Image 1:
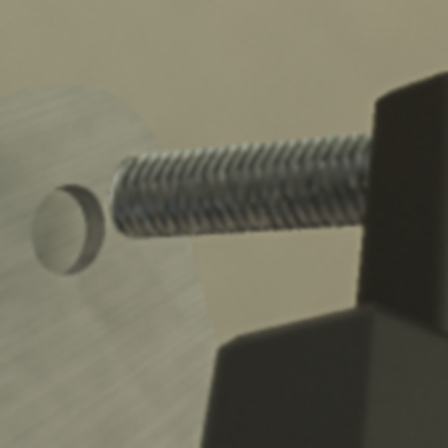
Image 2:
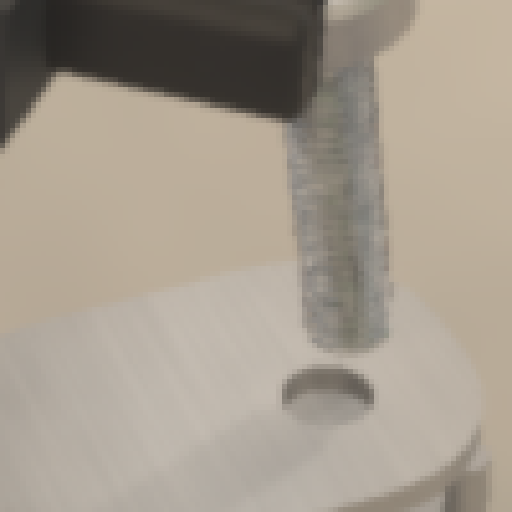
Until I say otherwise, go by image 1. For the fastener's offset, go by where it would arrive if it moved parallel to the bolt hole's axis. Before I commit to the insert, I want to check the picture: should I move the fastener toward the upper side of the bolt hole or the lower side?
Move it toward the lower side in the picture.

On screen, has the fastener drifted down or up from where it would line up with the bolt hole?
Up

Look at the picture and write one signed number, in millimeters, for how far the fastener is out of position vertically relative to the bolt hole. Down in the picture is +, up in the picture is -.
-2.2 mm

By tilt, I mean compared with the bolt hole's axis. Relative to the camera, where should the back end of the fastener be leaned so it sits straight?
Toward the camera

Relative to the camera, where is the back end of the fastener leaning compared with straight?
Away from the camera

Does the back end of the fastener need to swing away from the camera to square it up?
No

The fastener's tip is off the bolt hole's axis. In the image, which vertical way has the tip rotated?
Up

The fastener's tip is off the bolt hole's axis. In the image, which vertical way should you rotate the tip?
Down

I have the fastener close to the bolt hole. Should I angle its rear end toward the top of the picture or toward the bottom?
Top

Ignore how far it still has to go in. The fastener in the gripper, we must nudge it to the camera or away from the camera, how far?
To the camera, 1.0 mm.
